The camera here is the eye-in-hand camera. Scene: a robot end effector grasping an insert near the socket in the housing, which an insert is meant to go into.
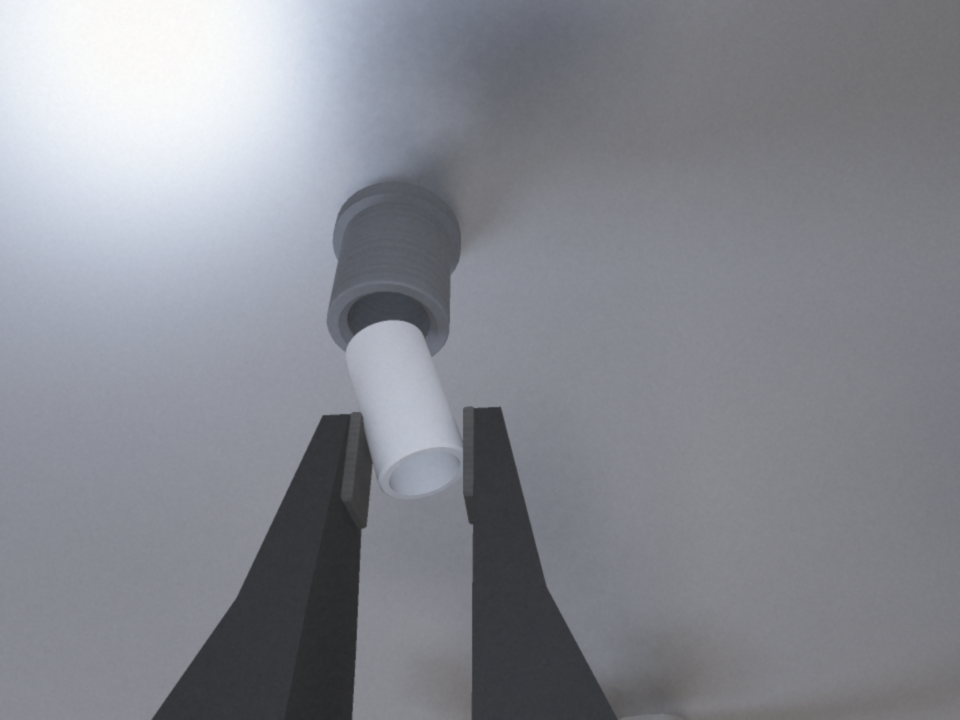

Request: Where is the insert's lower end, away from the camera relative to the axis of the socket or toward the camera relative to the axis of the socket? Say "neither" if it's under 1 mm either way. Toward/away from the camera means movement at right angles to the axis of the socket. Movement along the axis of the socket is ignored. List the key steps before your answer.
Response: Tip at (385, 349), socket at (388, 328)
Gap along the axis ≈ 5.9 mm
Pushed straight in, it lands at (388, 326)
Its miss has a component of 2.0 px toward the camera
Scale that way ≈ 3.88 px/mm
Offset = 2.0 / 3.88 = 0.5 mm
=> neither
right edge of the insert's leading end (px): (424, 345)
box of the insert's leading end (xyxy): [345, 320, 424, 377]
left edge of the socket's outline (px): (346, 323)
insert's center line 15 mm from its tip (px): (406, 415)
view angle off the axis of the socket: 45°
